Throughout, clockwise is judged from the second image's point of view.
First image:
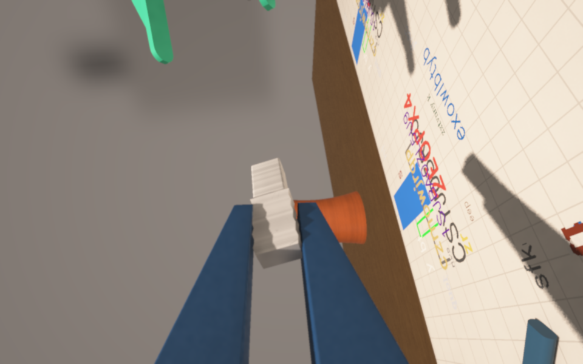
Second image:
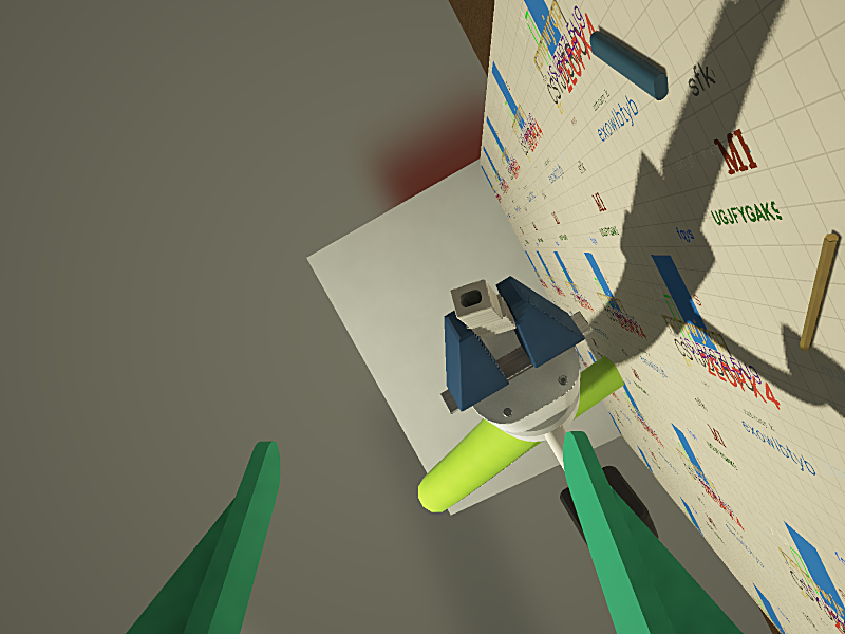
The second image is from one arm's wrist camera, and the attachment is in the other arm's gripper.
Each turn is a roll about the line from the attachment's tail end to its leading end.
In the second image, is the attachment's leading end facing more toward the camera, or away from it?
Toward
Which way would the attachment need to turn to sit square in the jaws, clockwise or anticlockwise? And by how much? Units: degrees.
16° anticlockwise
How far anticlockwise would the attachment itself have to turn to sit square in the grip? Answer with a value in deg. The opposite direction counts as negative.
16
